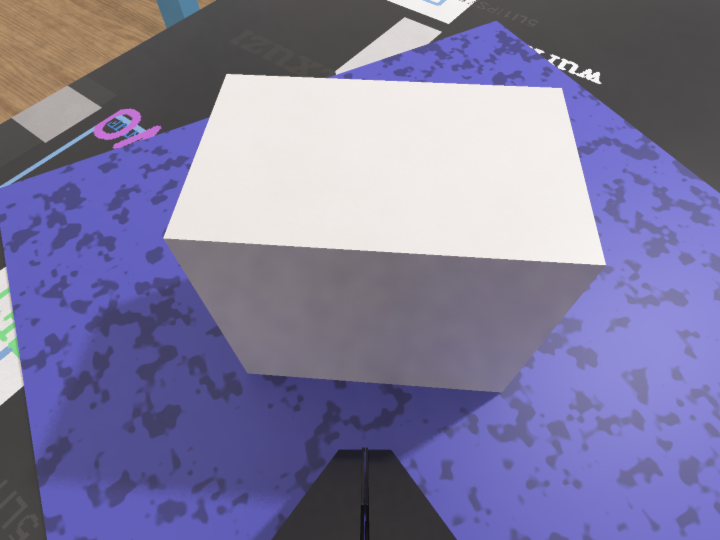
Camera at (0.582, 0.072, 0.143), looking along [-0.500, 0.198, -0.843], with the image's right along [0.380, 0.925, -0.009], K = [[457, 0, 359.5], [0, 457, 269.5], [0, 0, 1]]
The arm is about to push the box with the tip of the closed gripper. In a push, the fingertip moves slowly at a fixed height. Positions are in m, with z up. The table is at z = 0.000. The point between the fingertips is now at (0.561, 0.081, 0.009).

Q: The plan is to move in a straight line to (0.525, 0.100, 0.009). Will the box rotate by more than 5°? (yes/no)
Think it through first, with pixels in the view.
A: The push goes from (365, 461) to (377, 328).
In the view, it goes mostly up.
The center of mass is at (380, 252). Projected to the push's height, it's at (378, 300).
The push's line passes through the center of mass.
Pushing up, through the center of mass, slides it with almost no turn.
Answer: no
